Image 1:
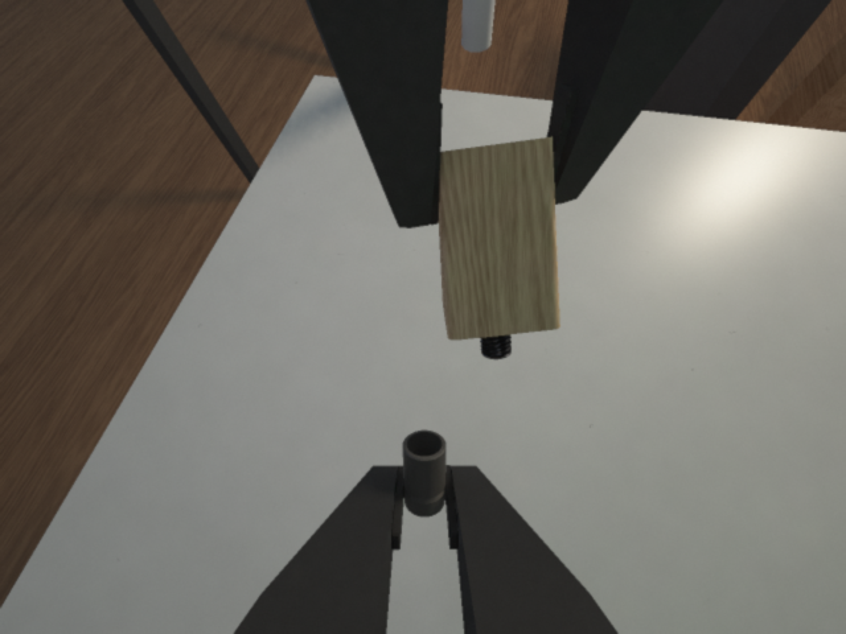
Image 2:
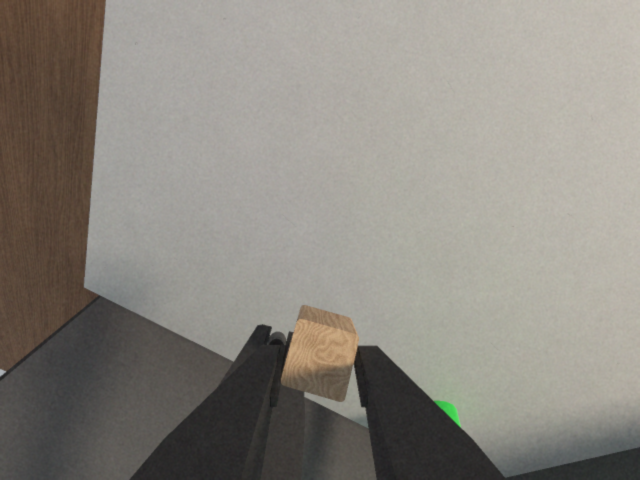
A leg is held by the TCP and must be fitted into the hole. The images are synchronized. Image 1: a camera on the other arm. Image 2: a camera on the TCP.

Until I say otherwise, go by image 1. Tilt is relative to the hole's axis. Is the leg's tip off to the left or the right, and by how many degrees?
The right, 6°
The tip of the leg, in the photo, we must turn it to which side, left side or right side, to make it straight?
left
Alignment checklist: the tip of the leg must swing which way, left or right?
left
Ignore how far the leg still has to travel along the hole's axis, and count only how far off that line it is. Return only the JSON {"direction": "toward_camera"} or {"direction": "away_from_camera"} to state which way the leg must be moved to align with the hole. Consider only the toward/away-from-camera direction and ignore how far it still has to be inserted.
{"direction": "toward_camera"}
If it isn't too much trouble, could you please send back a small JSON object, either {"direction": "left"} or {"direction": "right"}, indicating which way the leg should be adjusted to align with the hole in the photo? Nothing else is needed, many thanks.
{"direction": "left"}
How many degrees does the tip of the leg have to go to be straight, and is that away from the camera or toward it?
2°, toward the camera
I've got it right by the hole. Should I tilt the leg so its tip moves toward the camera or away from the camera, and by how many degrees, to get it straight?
Tip toward the camera, 2°
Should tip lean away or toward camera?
toward
